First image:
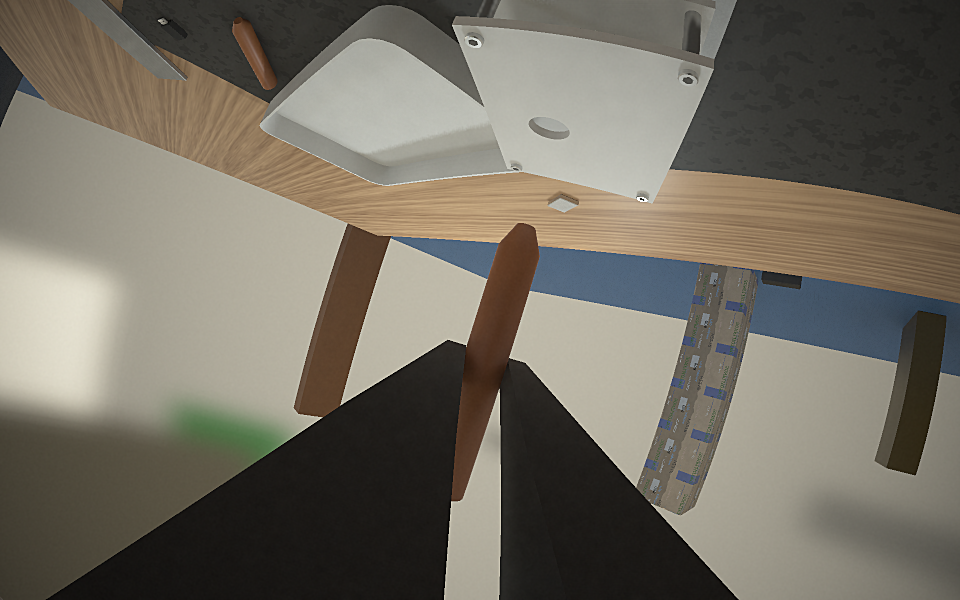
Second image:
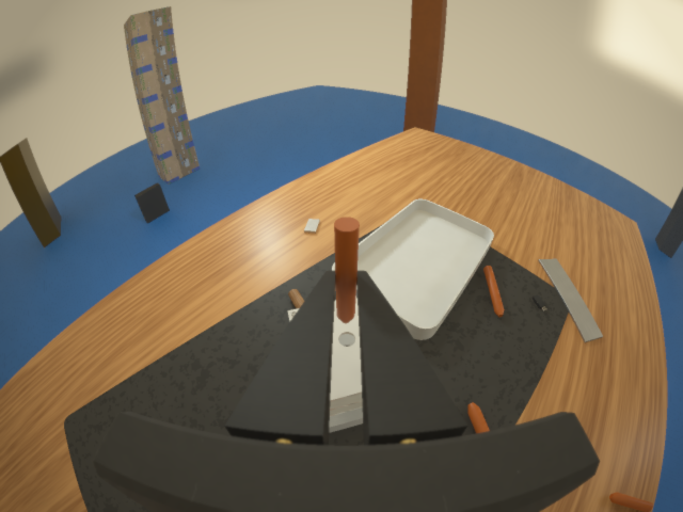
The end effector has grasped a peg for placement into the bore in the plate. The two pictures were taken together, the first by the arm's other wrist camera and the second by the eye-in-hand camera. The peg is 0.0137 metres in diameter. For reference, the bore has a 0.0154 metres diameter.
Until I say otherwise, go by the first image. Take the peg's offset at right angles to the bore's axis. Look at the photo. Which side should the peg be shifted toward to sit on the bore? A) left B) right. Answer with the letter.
A

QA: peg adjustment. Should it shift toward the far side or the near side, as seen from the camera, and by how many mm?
Far side, 7 mm
